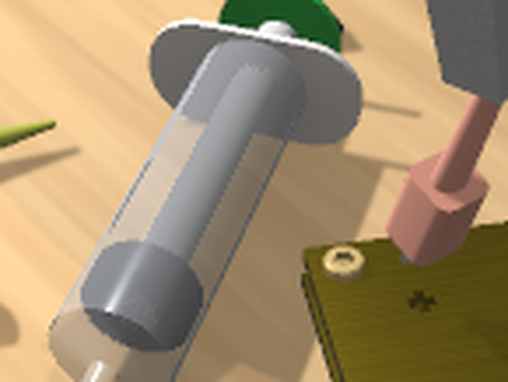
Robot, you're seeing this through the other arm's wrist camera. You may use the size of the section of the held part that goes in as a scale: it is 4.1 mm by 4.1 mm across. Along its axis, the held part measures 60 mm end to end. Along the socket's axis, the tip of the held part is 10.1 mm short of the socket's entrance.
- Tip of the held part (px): (412, 257)
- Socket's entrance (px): (422, 301)
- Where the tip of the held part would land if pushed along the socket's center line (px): (407, 303)
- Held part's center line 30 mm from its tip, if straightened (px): (431, 100)

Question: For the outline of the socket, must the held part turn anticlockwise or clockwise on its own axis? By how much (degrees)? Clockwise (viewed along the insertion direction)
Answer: Unclear from this view: somewhere between 59° clockwise and 16° clockwise. A closer look or another angle would help.

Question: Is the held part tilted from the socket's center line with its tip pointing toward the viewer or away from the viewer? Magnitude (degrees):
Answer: Away, 7°

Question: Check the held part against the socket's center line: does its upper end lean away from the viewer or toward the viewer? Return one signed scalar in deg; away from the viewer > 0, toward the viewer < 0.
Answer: -7

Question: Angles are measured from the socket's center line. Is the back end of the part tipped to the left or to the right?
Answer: right

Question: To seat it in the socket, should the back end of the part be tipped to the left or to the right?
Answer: left

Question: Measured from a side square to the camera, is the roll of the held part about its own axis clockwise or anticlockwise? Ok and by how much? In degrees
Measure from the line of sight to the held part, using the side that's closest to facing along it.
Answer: Can't tell exactly from this view: somewhere between 55° clockwise and 12° clockwise. I'd look again from closer, or from another side.
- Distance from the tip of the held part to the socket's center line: 2 mm
